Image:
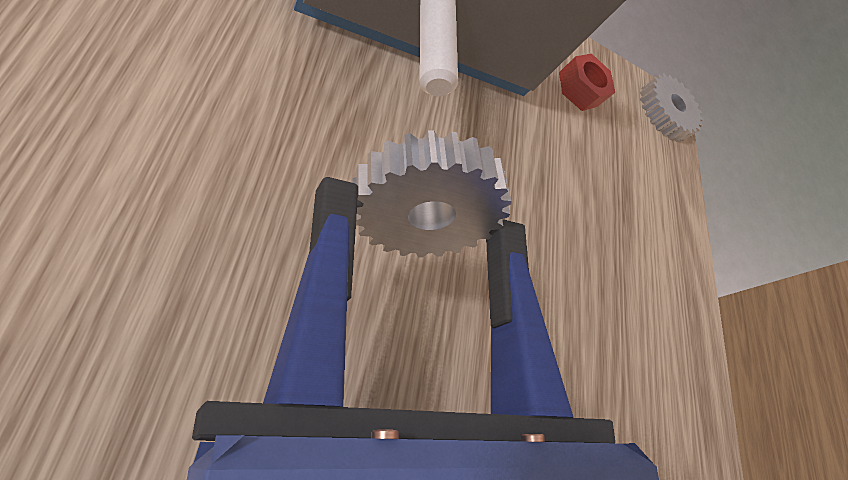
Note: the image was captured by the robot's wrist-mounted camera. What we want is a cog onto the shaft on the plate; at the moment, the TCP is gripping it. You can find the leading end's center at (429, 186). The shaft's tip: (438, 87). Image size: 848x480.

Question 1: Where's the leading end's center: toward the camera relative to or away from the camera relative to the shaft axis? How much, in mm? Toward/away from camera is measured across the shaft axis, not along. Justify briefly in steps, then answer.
Leading end at (429, 186), shaft at (438, 87)
Gap along the axis ≈ 36.7 mm
Pushed straight on, it lands at (429, 82)
Its miss has a component of 5.0 px toward the camera
Scale that way ≈ 2.23 px/mm
Offset = 5.0 / 2.23 = 2.2 mm
Final answer: 2.2 mm toward

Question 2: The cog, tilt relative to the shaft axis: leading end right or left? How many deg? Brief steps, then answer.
Leading end at (429, 186)
10 mm back along its center line: (431, 215)
If it were straight, that would be at (429, 218)
The difference has a component of 2.8 px right
At about 3.72 px/mm, that's 2.8 / 3.72 = 0.8 mm
Its tail end leans asin(0.8 / 10) = 5° that way, so its leading end points left
Final answer: 5 deg left

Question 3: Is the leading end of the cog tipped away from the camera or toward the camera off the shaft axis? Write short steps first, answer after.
If it were straight, the cog would be seen about 60° from end-on
It's seen about 51° from end-on
Its tail end leans 60 - 51 = 9° toward the camera, so its leading end points away from the camera
Final answer: away

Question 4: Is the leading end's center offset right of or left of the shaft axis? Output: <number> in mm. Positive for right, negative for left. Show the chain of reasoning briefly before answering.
Leading end at (429, 186), shaft at (438, 87)
Gap along the axis ≈ 36.7 mm
Pushed straight on, it lands at (429, 82)
Its miss has a component of 9.9 px left
Scale that way ≈ 3.22 px/mm
Offset = 9.9 / 3.22 = 3.1 mm
Final answer: -3.1
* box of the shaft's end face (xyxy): [426, 78, 451, 96]
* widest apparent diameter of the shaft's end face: 26 px
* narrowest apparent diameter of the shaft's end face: 18 px
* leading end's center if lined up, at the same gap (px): (440, 190)
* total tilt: 10 deg
